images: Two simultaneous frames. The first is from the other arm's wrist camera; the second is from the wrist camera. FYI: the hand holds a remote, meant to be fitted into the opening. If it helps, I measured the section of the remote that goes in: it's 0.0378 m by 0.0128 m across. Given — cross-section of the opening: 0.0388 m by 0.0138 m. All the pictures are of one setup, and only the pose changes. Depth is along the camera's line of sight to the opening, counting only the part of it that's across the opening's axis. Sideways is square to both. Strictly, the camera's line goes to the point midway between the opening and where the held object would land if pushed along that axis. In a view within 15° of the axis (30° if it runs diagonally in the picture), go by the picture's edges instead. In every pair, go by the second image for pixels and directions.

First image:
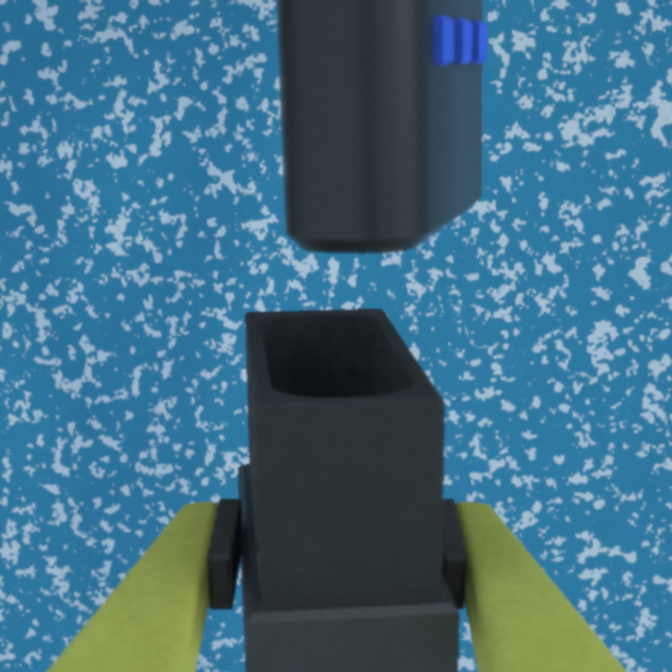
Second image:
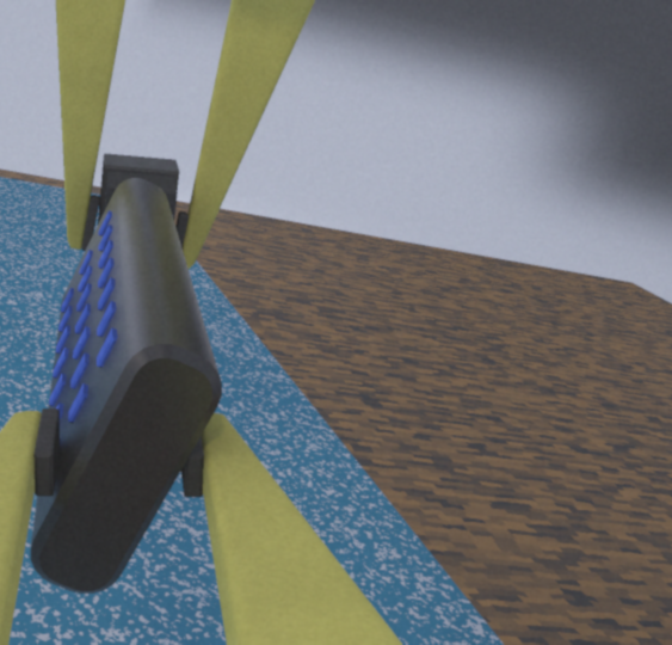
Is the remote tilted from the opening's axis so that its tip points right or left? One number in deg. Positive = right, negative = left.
-1
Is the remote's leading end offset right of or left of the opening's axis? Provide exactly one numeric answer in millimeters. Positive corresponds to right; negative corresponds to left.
-4.8
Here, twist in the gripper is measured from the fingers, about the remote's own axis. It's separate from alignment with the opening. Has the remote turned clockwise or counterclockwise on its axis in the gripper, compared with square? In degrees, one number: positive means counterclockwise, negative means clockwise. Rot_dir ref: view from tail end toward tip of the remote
-26
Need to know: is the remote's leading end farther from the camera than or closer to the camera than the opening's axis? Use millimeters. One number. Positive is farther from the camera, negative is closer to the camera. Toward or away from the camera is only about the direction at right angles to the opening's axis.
-8.9
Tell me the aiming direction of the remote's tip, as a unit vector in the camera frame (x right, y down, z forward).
[-0.01, -0.34, 0.94]

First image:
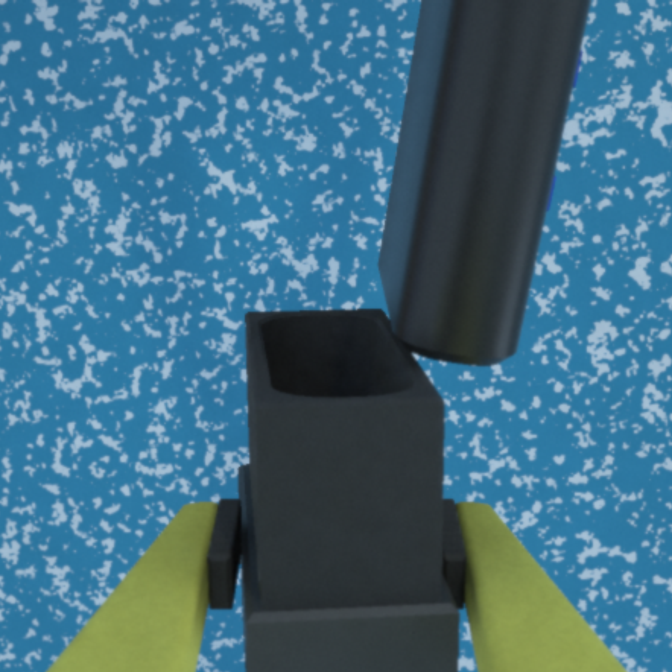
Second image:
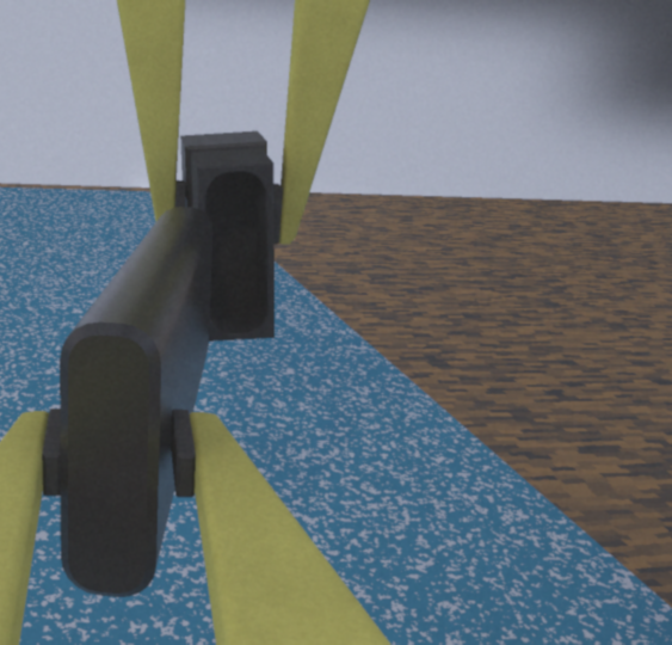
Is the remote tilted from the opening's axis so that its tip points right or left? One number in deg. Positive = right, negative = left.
+7
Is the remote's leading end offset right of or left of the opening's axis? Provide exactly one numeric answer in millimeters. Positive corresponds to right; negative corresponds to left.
-14.0
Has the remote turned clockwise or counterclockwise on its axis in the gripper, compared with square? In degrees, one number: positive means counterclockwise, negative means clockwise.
0
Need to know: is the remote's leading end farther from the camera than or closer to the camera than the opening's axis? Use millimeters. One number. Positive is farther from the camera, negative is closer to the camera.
+2.8
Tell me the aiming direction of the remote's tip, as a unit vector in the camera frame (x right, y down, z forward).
[0.17, -0.25, 0.95]

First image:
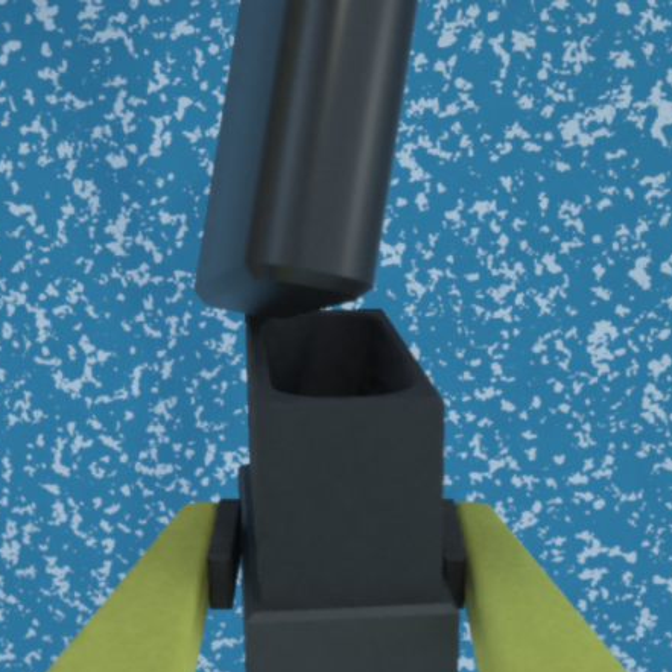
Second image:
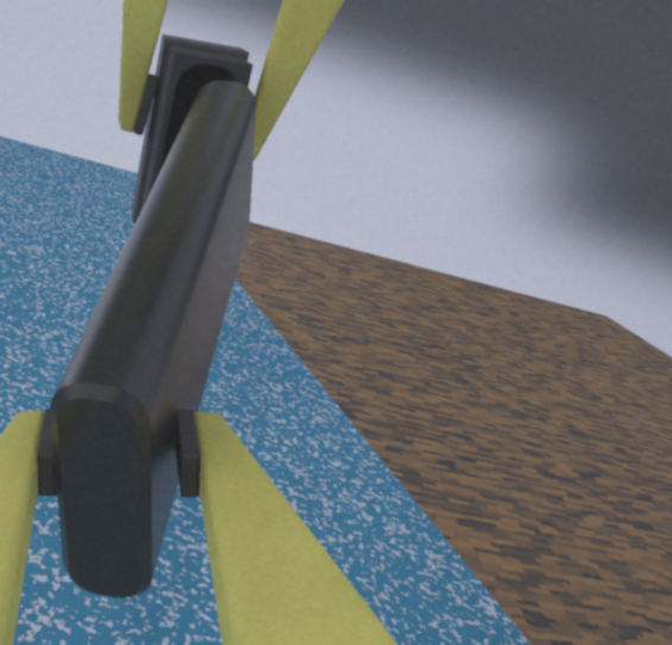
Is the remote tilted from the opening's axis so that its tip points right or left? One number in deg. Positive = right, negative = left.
+14
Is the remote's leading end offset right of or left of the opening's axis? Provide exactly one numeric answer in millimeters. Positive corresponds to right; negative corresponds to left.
+6.0
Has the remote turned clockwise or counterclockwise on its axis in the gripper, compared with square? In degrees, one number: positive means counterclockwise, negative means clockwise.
+2
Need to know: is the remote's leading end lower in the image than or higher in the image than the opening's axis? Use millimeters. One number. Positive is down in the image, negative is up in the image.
+0.8
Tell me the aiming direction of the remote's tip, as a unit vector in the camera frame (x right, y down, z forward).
[0.25, -0.55, 0.80]

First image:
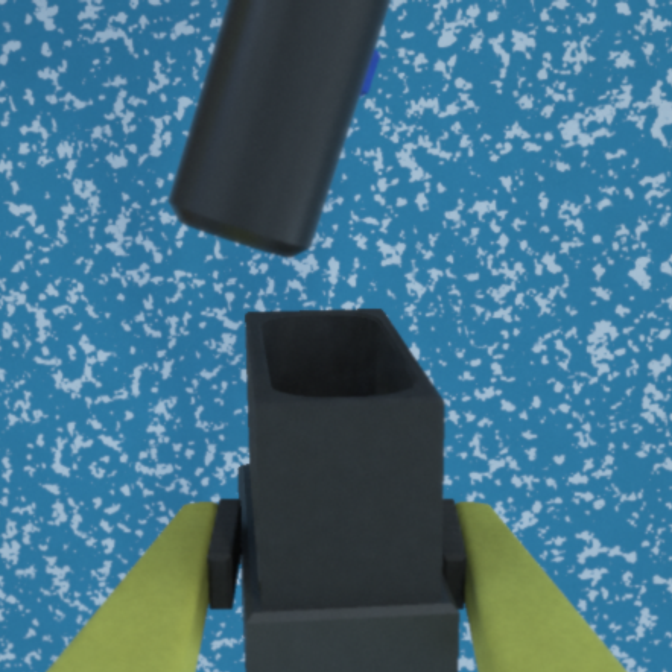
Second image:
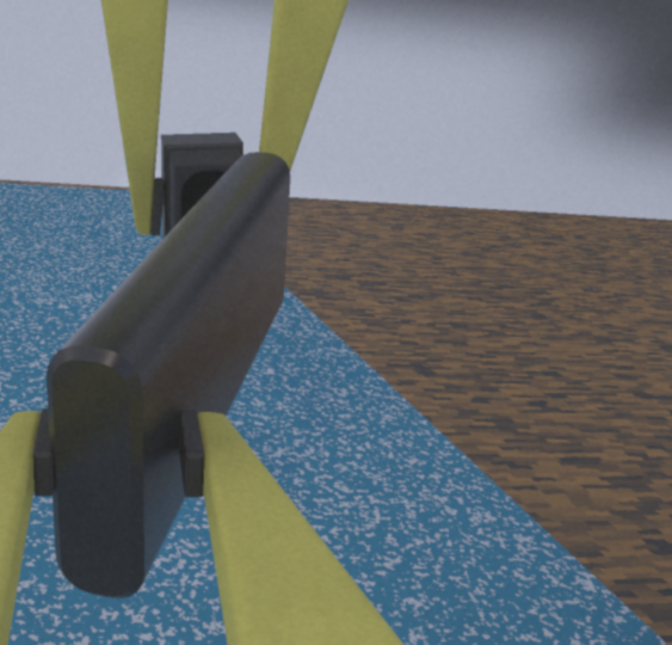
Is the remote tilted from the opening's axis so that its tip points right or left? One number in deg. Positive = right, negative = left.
+19
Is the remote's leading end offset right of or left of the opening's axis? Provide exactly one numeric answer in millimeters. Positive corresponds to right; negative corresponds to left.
+12.0
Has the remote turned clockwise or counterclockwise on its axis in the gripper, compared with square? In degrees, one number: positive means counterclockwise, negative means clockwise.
+1
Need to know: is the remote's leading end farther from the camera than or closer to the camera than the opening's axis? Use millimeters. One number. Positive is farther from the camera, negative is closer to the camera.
-3.2
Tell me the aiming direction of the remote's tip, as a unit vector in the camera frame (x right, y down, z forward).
[0.34, -0.38, 0.86]

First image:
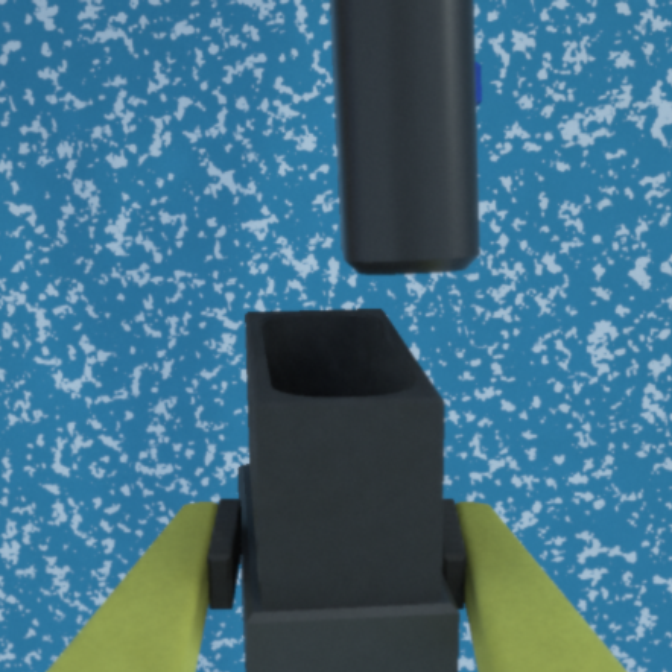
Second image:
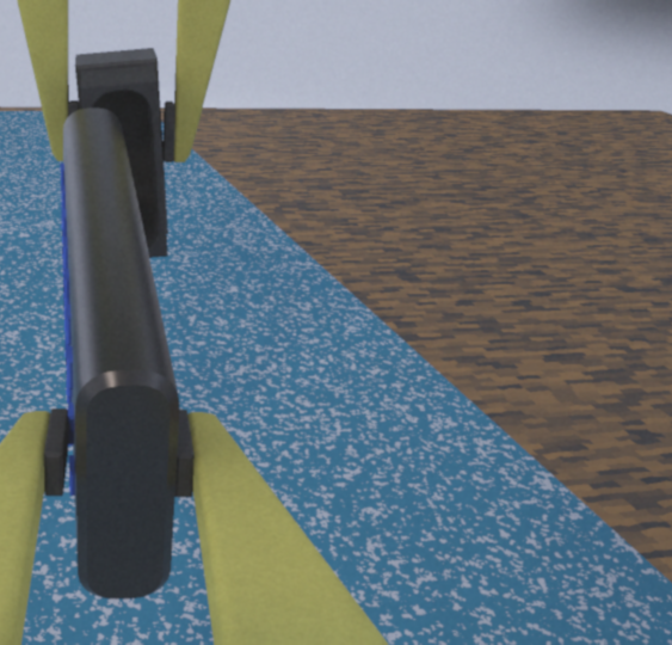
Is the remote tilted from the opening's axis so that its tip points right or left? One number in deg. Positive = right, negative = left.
-2
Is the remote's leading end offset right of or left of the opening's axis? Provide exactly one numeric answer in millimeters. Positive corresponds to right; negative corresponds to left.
-7.9
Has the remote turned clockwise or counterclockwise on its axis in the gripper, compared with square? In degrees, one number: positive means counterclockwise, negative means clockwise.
0
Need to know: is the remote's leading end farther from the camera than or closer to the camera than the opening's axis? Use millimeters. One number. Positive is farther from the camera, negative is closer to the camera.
+0.1
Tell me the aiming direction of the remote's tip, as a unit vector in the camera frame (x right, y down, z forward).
[-0.06, -0.50, 0.87]
